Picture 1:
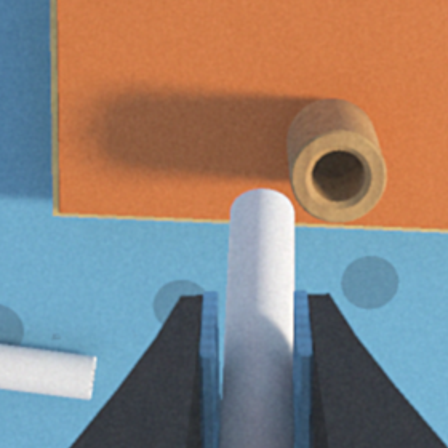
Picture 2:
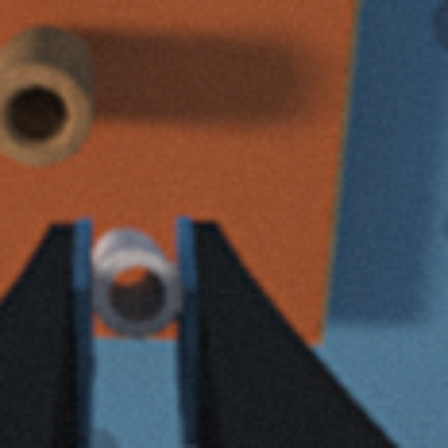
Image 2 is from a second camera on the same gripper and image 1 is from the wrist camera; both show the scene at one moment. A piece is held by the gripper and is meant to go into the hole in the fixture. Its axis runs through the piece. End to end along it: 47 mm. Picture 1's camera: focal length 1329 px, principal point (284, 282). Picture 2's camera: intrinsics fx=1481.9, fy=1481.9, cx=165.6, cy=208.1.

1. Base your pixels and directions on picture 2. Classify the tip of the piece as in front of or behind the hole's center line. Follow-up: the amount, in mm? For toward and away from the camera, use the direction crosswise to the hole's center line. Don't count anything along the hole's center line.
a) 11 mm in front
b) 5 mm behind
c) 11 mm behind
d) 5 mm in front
b
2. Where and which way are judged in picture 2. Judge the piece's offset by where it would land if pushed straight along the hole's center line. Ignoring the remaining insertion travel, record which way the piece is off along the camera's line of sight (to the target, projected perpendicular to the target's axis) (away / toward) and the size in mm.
Away, 5 mm
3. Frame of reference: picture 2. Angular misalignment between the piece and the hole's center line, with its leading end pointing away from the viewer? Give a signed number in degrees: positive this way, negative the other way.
22
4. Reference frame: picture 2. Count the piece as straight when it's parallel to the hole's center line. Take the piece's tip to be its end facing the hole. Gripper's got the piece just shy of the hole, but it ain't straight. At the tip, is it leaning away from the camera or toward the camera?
Away
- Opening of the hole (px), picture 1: (338, 177)
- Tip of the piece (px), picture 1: (261, 213)
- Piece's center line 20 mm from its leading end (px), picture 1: (259, 319)
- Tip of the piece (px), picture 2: (126, 262)
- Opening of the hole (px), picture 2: (38, 116)
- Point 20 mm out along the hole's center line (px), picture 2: (30, 166)
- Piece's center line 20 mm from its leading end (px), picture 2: (130, 273)
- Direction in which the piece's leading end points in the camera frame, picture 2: [-0.05, -0.03, 1.00]
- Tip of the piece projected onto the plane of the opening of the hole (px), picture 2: (126, 158)
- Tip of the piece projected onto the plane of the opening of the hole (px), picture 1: (259, 138)
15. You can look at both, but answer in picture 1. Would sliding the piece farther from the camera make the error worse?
No
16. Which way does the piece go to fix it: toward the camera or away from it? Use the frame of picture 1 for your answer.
Away from the camera, 8 mm.
